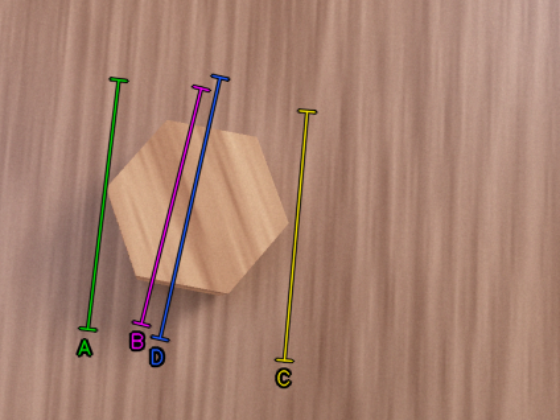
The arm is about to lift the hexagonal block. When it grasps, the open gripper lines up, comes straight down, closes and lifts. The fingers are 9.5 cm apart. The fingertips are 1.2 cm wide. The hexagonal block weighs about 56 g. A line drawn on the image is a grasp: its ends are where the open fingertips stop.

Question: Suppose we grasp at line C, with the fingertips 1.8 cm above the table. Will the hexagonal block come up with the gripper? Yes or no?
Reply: No
